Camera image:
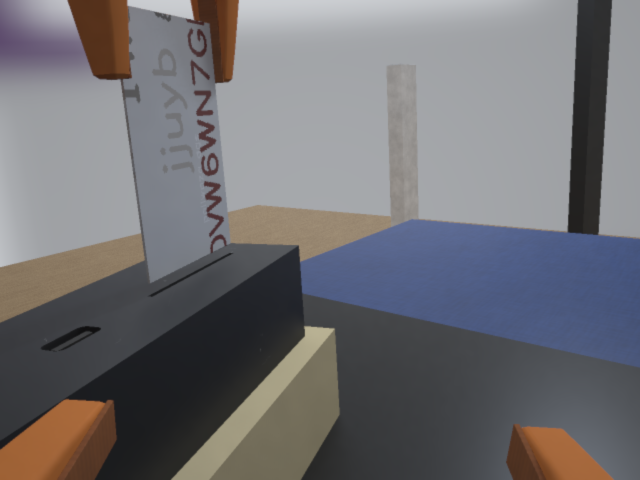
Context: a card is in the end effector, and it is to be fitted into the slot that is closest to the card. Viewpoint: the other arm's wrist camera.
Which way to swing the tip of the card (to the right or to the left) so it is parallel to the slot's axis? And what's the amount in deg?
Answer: 0°
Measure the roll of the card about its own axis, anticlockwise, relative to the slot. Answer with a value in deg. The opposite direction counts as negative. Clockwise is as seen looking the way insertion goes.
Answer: 0
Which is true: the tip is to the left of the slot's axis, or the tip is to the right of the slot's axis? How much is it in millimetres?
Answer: 0.0 mm
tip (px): (194, 261)
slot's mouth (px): (195, 272)
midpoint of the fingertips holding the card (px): (173, 81)
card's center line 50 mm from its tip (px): (178, 123)
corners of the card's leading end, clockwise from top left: (150, 282), (227, 244), (229, 244), (152, 282)
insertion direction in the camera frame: [0.06, 0.97, 0.23]
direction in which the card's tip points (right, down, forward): [0.06, 0.97, 0.23]
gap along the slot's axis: 4.2 mm
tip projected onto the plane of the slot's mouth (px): (195, 272)
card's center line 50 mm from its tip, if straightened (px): (178, 123)
